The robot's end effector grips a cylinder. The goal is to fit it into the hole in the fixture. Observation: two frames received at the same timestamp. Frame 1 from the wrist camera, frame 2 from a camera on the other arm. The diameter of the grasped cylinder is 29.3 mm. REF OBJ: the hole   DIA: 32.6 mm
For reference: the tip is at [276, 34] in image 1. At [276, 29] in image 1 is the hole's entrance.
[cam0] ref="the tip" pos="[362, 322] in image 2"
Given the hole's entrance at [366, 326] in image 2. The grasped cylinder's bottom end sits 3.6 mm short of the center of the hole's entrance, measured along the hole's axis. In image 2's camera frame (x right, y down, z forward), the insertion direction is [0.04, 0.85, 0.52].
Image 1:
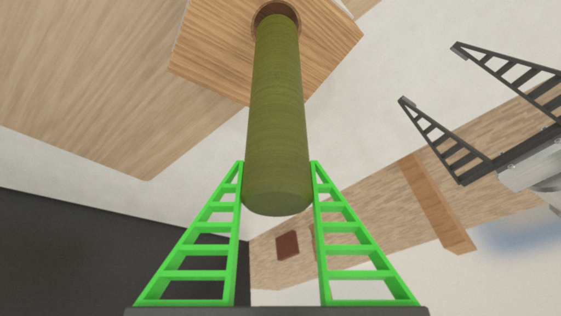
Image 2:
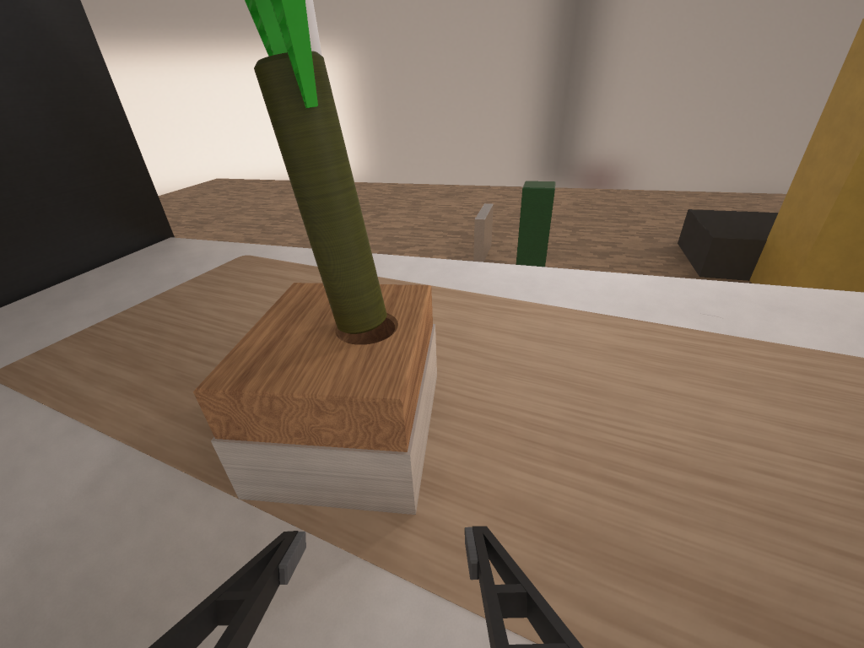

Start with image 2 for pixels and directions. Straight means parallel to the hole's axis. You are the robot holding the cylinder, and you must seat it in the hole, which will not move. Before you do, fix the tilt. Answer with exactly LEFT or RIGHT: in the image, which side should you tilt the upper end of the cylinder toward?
RIGHT
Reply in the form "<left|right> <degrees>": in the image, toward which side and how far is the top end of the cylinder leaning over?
left 6
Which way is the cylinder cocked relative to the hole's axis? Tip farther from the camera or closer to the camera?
Closer
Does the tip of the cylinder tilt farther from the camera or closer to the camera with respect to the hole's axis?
Closer
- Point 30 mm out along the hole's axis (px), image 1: [281, 49]
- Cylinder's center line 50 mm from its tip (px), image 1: [276, 79]
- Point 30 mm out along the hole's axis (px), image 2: [360, 280]
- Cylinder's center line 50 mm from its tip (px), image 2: [339, 239]
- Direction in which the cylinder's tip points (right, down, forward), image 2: [0.16, 0.87, 0.47]
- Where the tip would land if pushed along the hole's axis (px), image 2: [363, 327]
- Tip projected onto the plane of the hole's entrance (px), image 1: [276, 32]
